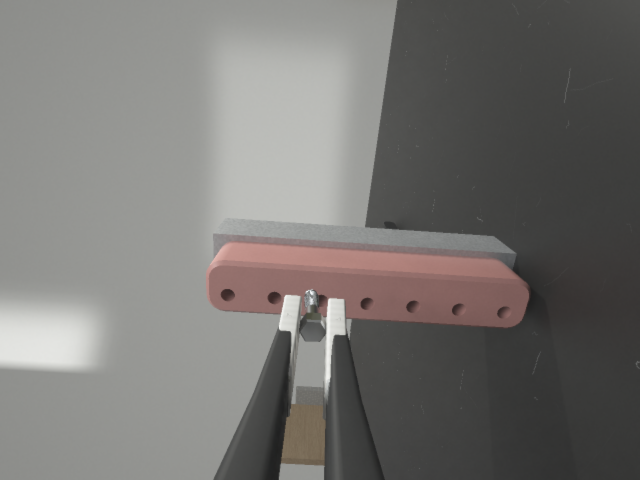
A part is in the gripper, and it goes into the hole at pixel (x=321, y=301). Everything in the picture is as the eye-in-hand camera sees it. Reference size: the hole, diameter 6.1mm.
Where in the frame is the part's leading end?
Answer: [311, 295]

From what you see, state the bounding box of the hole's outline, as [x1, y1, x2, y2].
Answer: [314, 294, 328, 307]

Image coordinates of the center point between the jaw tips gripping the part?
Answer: [313, 314]

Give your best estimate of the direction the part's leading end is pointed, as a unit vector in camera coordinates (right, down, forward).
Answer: [-0.05, -0.34, 0.94]

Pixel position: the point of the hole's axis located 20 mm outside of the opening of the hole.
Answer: [321, 327]

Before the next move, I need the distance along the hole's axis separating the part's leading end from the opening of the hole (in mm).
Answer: 21.8 mm

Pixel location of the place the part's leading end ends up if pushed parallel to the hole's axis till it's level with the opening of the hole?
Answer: [312, 270]

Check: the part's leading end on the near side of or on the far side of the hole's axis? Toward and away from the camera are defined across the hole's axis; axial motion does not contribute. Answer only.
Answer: Near side

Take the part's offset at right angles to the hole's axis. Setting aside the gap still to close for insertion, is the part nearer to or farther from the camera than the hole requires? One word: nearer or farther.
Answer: nearer

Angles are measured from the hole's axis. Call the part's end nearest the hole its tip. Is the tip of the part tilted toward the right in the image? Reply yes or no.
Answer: no

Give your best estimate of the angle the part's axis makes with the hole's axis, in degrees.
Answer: 3°
